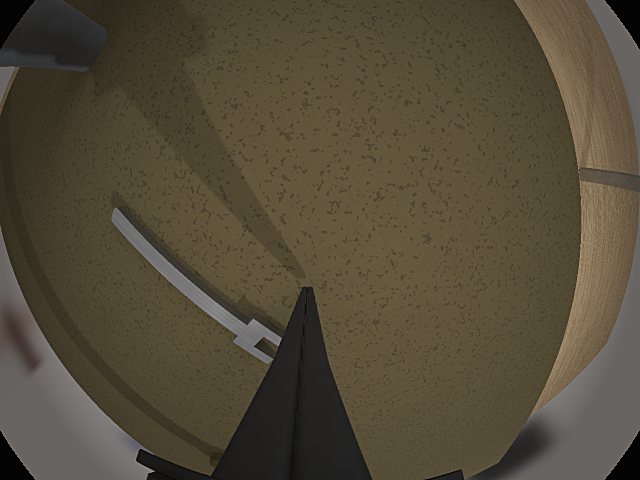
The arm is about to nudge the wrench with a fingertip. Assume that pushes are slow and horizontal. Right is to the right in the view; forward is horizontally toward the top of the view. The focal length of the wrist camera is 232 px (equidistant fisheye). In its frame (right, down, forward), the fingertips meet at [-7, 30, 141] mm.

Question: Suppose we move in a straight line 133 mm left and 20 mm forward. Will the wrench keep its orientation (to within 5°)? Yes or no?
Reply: No
